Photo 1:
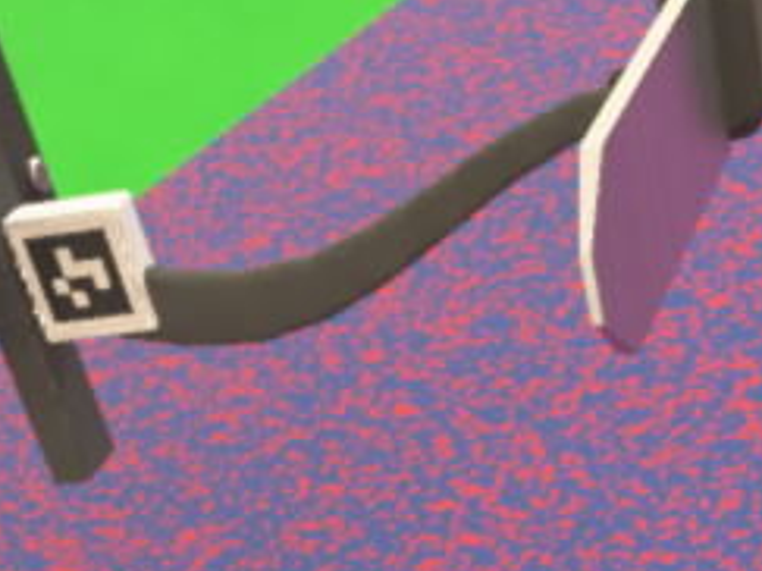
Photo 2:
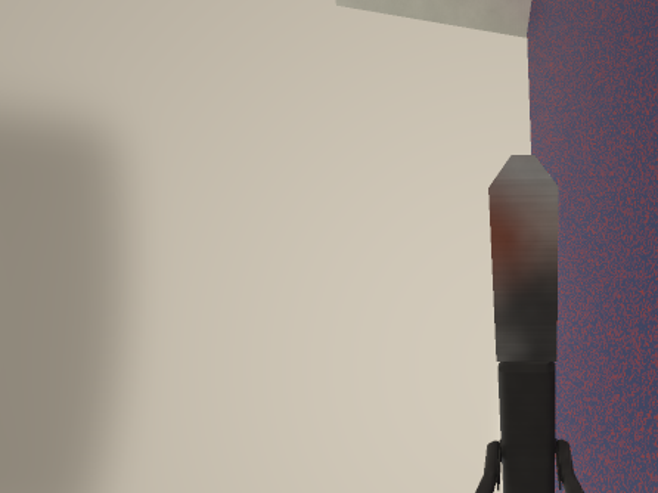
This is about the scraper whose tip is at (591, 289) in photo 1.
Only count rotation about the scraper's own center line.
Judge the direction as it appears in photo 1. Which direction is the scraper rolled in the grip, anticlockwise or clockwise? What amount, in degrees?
3° clockwise

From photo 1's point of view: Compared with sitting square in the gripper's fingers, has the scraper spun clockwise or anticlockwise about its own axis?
Clockwise

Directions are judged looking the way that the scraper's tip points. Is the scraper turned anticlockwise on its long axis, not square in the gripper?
Yes

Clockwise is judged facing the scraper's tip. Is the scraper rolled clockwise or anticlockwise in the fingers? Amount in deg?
3° clockwise
